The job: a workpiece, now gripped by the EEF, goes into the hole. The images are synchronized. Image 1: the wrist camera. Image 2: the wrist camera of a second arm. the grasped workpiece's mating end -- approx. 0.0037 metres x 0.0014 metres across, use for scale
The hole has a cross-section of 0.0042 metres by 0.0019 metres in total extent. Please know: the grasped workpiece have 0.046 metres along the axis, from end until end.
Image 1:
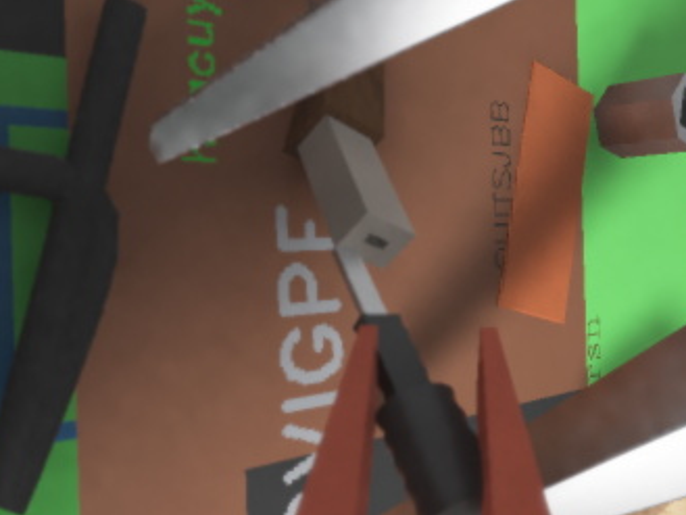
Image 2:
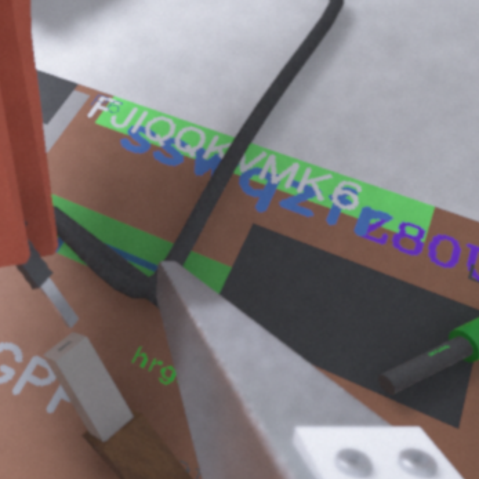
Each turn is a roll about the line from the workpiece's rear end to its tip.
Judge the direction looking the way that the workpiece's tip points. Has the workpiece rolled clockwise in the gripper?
Yes

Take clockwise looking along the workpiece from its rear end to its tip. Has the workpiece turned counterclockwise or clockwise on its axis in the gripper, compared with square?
Clockwise

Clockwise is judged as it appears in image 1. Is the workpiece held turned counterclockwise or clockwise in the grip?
Clockwise
